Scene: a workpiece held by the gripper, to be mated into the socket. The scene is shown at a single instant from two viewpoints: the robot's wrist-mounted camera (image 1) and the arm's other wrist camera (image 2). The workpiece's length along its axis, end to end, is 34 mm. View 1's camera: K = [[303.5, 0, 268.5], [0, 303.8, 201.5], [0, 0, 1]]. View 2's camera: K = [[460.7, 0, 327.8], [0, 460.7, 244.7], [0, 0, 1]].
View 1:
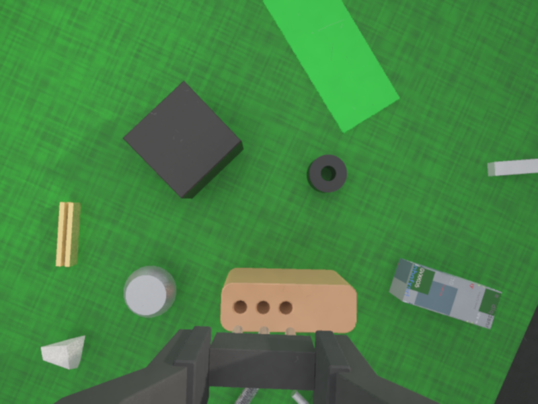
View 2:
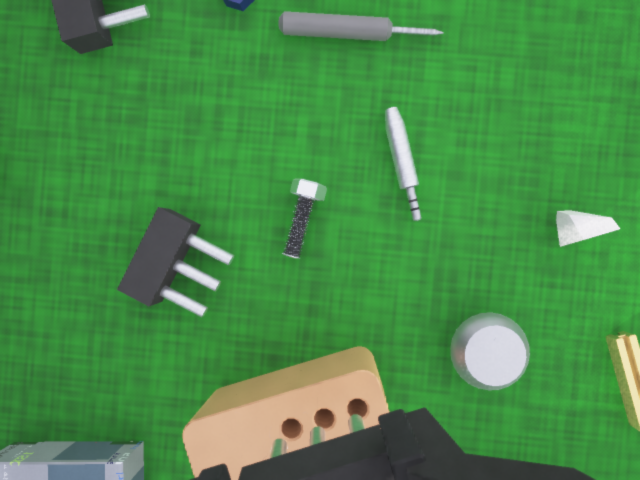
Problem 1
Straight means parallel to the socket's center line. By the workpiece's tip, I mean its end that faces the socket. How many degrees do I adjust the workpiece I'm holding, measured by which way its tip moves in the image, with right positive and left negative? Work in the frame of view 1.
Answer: -2.5°
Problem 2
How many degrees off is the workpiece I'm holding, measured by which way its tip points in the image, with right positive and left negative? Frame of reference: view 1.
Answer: 2.5°
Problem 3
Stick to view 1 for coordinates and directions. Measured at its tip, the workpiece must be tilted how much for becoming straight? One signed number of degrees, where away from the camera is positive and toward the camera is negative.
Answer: -3.1°
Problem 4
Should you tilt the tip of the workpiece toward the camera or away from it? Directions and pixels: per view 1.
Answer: toward
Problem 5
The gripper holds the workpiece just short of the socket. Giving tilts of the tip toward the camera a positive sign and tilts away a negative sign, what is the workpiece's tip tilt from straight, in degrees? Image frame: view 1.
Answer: -3.1°
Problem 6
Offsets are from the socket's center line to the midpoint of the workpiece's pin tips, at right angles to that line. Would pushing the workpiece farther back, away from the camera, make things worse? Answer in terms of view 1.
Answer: Yes
